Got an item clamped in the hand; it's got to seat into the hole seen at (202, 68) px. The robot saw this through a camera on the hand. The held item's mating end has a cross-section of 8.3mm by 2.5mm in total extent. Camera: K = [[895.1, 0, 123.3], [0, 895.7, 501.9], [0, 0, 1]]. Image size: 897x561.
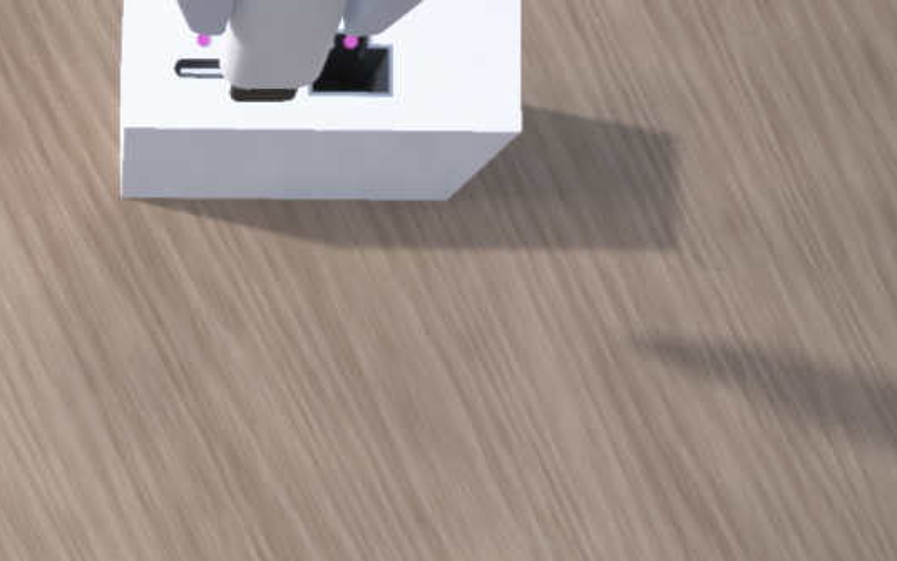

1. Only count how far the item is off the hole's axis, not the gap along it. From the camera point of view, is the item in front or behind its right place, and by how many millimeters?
In front, 15 mm

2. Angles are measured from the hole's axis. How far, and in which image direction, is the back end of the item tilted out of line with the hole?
3° to the left

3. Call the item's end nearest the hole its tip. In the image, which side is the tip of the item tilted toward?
Right

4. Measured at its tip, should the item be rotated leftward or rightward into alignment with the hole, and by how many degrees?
Leftward, 3°

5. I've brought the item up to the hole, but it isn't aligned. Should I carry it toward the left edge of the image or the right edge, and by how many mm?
The left edge, 9 mm

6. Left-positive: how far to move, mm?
9 mm
